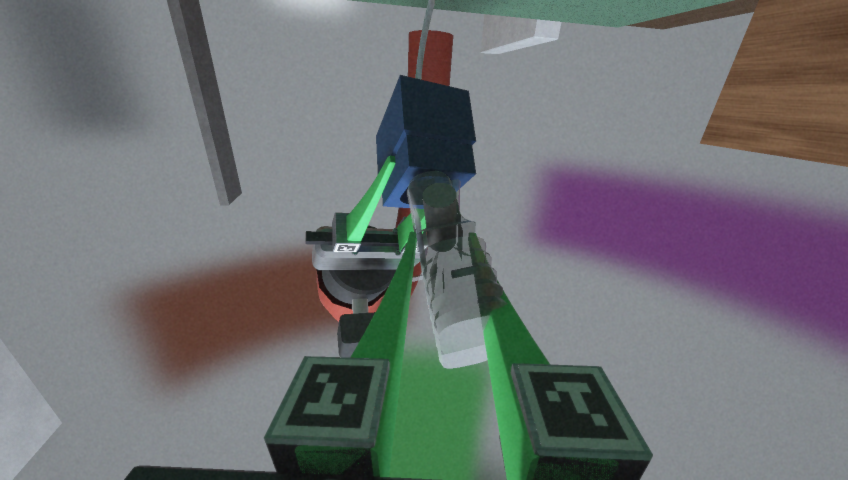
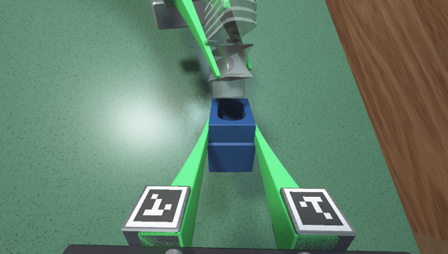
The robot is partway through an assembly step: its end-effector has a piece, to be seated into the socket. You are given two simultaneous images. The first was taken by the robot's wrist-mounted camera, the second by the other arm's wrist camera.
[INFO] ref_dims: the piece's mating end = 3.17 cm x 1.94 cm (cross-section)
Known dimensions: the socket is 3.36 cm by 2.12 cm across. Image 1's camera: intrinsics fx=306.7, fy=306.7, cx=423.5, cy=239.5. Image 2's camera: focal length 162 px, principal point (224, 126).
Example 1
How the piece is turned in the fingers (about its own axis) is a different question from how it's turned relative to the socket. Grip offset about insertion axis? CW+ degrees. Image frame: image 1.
-4°
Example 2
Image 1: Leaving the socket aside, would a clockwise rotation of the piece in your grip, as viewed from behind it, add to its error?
No
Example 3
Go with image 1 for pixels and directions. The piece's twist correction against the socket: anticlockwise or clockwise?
The twist correction is clockwise.
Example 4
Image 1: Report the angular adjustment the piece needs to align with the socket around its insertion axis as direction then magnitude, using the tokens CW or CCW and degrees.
CW 23
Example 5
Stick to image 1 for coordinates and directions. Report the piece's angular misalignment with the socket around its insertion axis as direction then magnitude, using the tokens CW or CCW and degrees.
CCW 23
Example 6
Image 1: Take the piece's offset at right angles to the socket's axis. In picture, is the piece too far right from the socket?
Yes
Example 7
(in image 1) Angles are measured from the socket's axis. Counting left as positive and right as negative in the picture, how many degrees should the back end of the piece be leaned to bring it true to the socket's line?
7°
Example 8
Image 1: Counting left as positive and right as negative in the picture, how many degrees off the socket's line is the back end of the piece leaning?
-7°
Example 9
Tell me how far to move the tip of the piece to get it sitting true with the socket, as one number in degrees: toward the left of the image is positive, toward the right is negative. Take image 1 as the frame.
-7°
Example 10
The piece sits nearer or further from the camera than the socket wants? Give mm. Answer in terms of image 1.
Nearer, 9.1 mm.
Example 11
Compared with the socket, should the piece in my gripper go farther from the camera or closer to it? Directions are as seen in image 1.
It should go farther from the camera.
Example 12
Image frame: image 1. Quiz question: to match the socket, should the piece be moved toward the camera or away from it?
Away from it
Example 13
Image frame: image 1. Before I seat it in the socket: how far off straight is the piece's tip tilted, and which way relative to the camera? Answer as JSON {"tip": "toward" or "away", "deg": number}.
{"tip": "away", "deg": 20}
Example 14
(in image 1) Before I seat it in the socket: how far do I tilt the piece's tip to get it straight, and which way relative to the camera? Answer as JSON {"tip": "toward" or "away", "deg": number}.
{"tip": "toward", "deg": 20}
